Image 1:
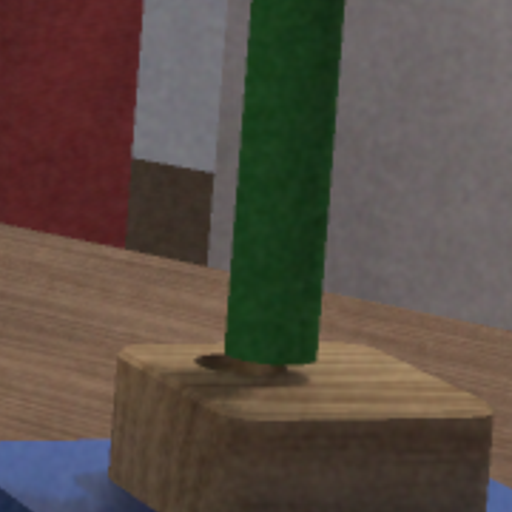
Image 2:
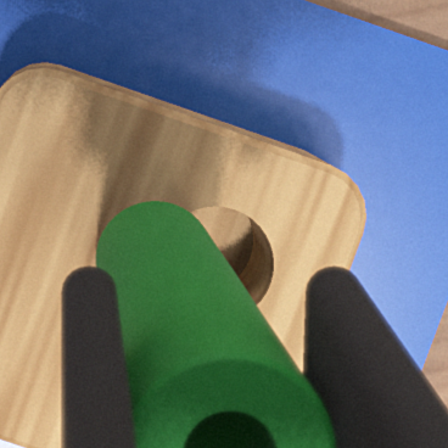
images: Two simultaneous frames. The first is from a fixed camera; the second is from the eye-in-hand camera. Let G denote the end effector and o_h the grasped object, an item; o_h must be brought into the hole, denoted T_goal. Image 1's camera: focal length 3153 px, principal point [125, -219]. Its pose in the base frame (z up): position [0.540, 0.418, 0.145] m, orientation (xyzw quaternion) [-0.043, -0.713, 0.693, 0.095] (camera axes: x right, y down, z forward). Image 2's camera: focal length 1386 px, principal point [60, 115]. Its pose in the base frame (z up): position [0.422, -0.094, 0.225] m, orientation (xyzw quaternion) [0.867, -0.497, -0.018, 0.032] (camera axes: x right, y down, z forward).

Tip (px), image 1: [270, 355]
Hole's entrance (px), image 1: [240, 364]
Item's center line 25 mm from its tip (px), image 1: [281, 215]
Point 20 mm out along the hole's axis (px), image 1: [248, 254]
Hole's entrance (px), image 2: [215, 264]
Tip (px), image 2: [154, 259]
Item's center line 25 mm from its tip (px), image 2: [168, 295]
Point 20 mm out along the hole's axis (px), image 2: [232, 293]
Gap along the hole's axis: 0.36 cm
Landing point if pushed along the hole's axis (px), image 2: [153, 255]
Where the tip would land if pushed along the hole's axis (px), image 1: [268, 375]
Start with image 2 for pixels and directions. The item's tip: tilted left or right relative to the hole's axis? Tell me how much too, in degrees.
0°
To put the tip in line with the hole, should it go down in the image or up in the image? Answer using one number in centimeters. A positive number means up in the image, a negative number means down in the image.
-0.14
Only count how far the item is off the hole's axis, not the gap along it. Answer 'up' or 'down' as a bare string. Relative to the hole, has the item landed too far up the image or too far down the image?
up
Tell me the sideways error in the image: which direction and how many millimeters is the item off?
Left, 8.9 mm
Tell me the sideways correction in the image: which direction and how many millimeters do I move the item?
Right, 8.9 mm
